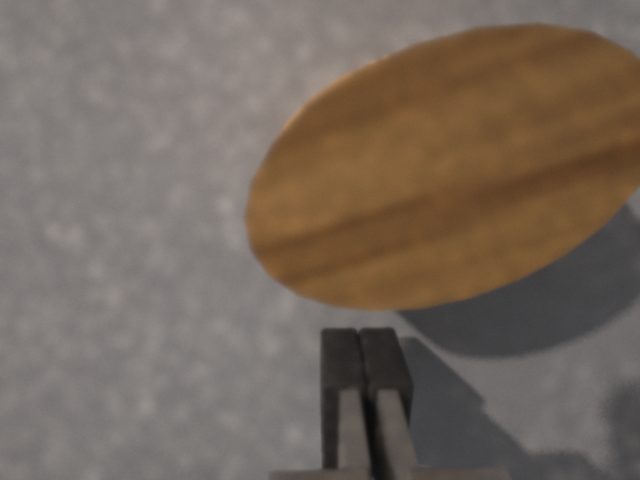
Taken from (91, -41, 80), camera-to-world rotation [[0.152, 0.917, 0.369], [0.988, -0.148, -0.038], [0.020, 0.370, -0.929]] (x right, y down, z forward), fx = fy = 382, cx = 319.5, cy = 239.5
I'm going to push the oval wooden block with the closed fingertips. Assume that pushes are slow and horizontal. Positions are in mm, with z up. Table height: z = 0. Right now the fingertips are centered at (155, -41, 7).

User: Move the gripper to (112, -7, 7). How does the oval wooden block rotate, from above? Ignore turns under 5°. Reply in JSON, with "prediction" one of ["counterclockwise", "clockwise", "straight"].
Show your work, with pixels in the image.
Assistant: The push goes from (355, 371) to (500, 172).
In the image, it goes mostly up.
The center of mass is at (416, 164). Projected to the push's height, it's at (404, 156).
The push's line passes right of the center of mass.
Pushing up, right of the center of mass, turns it counterclockwise.
Answer: {"prediction": "counterclockwise"}
